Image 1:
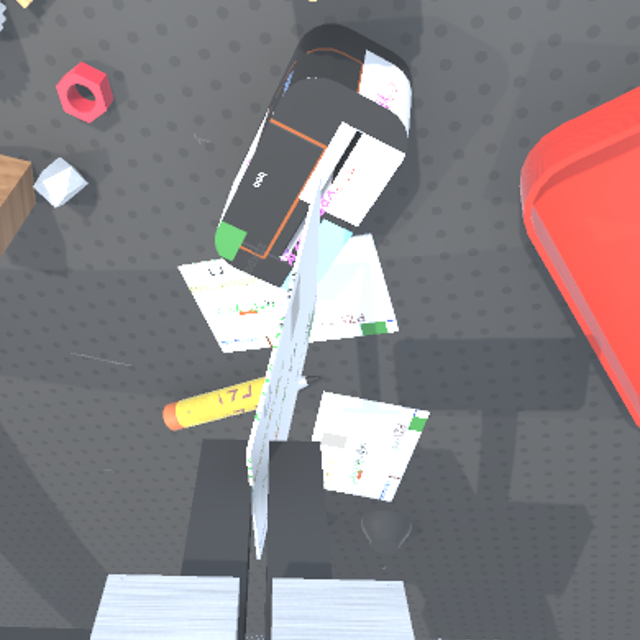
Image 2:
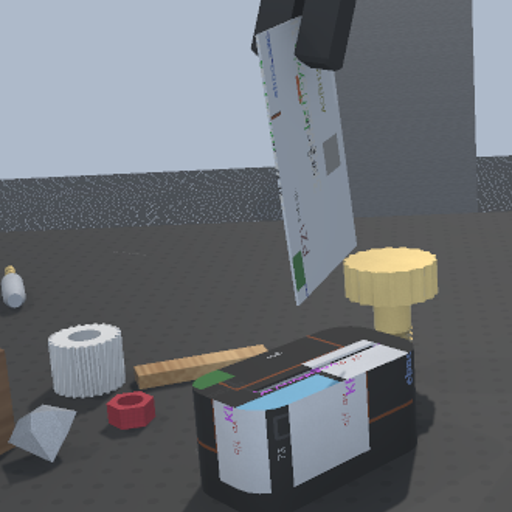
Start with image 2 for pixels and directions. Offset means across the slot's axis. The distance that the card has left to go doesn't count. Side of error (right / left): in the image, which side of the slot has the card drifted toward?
Right
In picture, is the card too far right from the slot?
Yes
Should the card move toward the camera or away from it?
toward
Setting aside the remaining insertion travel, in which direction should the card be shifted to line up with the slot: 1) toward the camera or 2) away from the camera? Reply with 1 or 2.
1
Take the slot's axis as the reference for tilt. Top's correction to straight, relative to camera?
4.5° away from the camera.
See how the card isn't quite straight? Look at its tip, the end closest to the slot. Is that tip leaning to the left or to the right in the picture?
Right
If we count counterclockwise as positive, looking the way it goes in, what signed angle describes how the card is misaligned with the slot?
23.9°
